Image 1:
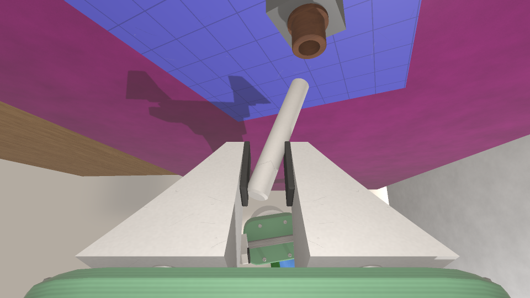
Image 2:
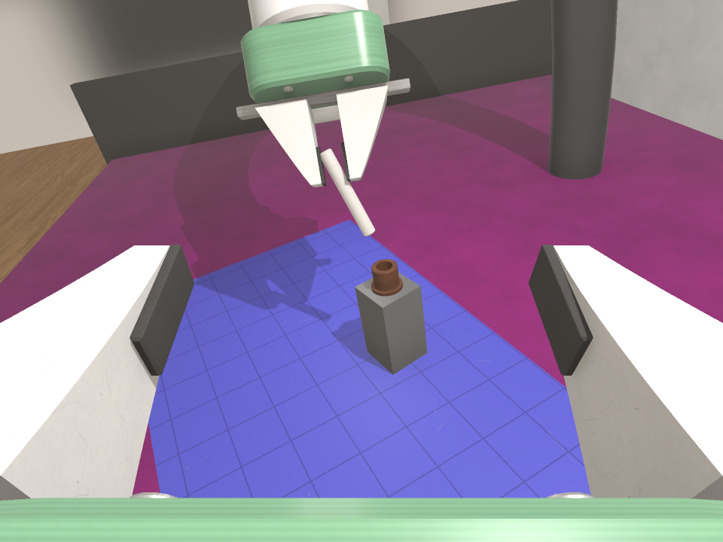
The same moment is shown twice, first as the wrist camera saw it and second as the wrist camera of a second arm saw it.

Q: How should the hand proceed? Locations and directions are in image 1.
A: Tilt the held object's back end 16° right and 18° away from the camera, pivoting on its leading end. Move the held object 5.0 mm right and 4.8 mm away from the camera. Then guide it straight in.
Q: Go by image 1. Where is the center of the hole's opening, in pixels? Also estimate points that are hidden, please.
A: (309, 48)
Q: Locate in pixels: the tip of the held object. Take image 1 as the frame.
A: (300, 84)
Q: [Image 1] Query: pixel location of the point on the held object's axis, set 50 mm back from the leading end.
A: (263, 177)
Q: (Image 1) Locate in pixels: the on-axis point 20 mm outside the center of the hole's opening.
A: (311, 82)
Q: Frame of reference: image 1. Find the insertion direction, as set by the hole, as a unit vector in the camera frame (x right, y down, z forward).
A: [0.00, -0.96, 0.28]
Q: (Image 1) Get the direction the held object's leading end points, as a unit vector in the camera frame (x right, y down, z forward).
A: [0.33, -0.81, 0.48]
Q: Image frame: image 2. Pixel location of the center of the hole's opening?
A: (384, 265)
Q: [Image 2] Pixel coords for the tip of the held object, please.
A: (370, 233)
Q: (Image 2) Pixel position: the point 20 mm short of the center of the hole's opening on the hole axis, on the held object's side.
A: (380, 239)
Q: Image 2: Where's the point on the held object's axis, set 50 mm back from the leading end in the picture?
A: (331, 162)
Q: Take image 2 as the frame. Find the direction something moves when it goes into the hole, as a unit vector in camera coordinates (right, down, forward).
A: [0.15, 0.82, 0.55]
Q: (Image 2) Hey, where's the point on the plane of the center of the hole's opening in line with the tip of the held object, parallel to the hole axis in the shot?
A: (375, 264)
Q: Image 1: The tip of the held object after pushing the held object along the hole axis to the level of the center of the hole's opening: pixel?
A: (298, 42)
